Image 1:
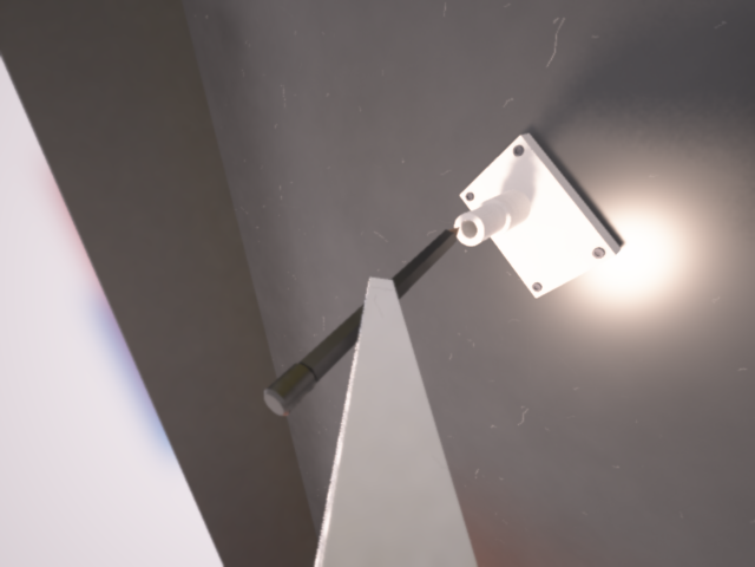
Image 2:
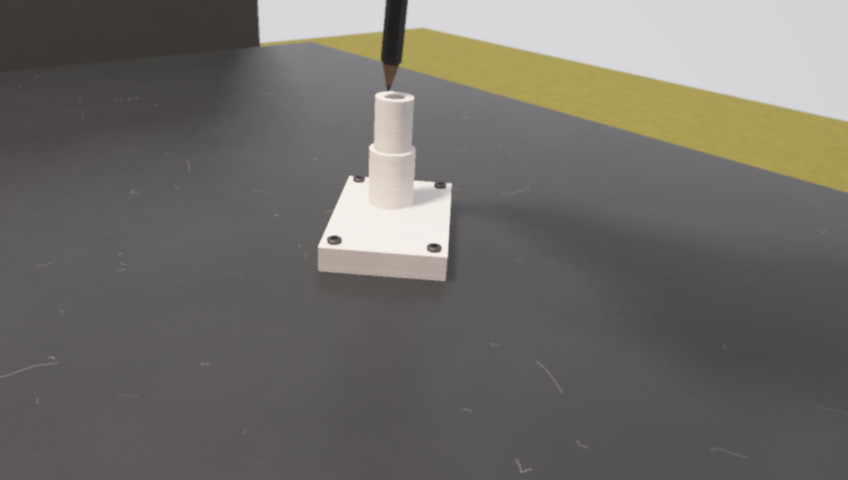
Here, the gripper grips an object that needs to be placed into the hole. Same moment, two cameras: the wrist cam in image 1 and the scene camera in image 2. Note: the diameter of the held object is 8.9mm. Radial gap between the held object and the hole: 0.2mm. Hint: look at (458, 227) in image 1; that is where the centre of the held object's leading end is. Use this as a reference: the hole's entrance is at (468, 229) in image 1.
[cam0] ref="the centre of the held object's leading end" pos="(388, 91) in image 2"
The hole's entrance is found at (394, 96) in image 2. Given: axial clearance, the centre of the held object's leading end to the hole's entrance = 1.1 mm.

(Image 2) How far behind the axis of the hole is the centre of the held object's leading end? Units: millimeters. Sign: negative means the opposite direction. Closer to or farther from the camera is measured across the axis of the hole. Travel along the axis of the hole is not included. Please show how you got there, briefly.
Image 2: leading end at (388, 91), hole at (394, 96)
Image 1: leading end at (458, 227), hole at (468, 229)
Let g be the gap along the axis, d the offset away from image 2's camera, and s the offset to the right in image 2
s ≈ -2.9 mm
In image 2 it looks 2.1 mm out along the axis: 0.97 g + 0.25 d = 2.1
In image 1 it looks -3.1 mm across the axis (down is positive): -0.95 d - 0.3 s = -3.1
Solving: g = 1.1 mm, d = 4.2 mm
=> 4.2

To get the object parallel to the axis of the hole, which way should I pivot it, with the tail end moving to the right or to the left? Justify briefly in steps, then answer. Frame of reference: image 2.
Leading end at (388, 91)
30 mm back along its center line: (394, 23)
If it were straight, that would be at (390, 19)
The difference has a component of 4.2 px to the right
At about 2.43 px/mm, that's 4.2 / 2.43 = 1.7 mm
Its tail end leans asin(1.7 / 30) = 3° that way, so its leading end points to the left
=> Left

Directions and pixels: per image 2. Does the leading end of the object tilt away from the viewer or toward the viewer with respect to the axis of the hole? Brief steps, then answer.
If it were straight, the object would be seen about 76° from end-on
It's seen about 65° from end-on
Its tail end leans 76 - 65 = 11° toward the viewer, so its leading end points away from the viewer
=> Away
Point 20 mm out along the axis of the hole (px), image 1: (446, 240)
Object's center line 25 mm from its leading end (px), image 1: (438, 247)
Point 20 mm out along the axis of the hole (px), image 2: (396, 49)
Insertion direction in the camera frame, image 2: [-0.06, 0.90, 0.44]
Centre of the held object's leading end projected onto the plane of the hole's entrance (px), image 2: (388, 93)
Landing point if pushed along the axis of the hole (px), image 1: (460, 227)
